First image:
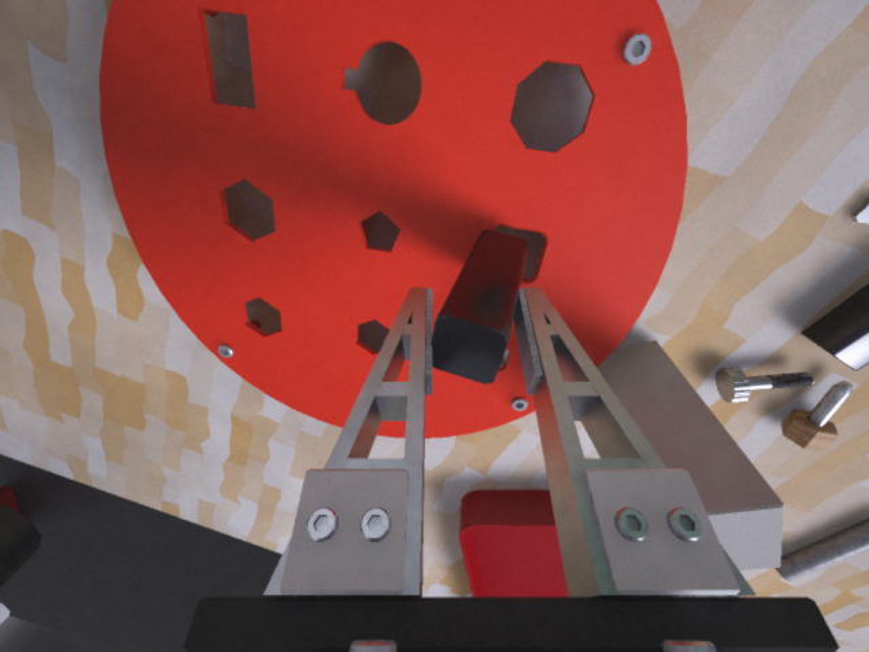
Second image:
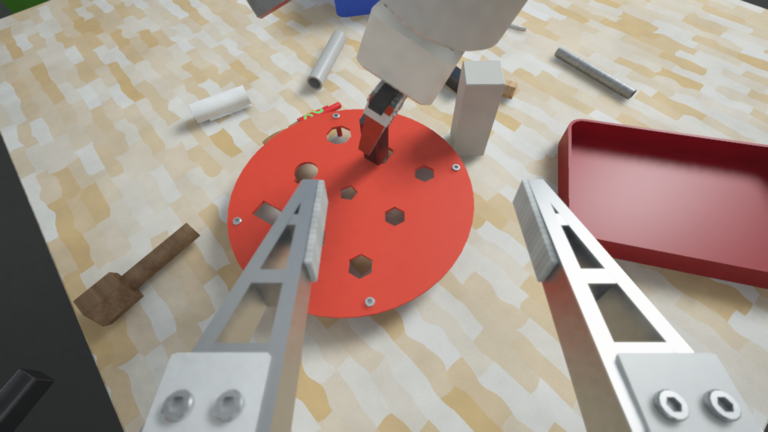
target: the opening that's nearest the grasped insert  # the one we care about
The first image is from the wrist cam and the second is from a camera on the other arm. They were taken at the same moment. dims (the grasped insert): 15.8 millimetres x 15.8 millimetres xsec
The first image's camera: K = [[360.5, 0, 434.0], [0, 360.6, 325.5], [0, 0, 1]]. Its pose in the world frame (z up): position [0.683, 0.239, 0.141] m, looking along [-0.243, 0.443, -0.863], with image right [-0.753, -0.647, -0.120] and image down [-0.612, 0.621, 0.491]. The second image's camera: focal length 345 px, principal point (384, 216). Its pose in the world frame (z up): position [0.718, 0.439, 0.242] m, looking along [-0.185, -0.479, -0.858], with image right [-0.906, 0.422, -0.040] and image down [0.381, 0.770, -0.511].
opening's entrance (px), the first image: (514, 255)
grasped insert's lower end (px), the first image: (499, 256)
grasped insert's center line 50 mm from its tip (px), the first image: (465, 351)
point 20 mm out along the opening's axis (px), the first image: (519, 278)
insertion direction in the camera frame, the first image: [0.12, -0.49, 0.86]
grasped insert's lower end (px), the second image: (376, 154)
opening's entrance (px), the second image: (379, 153)
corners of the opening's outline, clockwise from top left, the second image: (376, 142), (394, 150), (383, 164), (365, 156)
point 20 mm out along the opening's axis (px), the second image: (378, 136)
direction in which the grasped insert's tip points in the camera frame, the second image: [0.01, 0.33, 0.94]
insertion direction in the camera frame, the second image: [0.04, 0.51, 0.86]
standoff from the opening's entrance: 3.5 mm
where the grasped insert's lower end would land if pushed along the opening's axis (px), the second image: (376, 157)
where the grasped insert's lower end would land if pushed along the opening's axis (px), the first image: (499, 253)
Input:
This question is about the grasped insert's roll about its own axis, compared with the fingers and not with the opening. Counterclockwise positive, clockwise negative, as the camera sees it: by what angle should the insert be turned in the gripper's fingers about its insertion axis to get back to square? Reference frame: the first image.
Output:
8°
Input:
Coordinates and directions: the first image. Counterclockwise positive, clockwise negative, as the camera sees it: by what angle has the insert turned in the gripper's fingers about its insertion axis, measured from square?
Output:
-8°
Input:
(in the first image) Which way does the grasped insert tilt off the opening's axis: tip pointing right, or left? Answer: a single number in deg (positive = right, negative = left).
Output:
11
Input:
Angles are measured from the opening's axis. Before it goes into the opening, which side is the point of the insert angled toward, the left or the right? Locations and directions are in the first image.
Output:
It's angled toward the right.
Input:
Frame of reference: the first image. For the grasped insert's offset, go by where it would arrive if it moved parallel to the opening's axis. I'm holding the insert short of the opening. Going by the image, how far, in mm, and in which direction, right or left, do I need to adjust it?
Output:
4.8 mm, right
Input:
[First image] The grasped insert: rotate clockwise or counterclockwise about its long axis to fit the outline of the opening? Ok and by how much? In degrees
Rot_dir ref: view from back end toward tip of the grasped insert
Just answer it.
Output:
counterclockwise, 2 deg
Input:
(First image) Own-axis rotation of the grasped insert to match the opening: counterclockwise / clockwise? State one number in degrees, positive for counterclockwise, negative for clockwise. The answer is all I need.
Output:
2
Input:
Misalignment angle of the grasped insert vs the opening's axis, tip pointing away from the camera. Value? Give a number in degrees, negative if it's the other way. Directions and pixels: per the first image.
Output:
-4
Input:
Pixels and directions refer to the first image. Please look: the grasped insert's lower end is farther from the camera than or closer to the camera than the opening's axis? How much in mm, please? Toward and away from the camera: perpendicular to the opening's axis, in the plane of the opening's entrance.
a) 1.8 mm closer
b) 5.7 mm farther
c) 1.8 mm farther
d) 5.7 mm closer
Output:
a
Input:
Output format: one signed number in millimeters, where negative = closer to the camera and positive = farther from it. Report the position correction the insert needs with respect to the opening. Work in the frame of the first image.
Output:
1.8
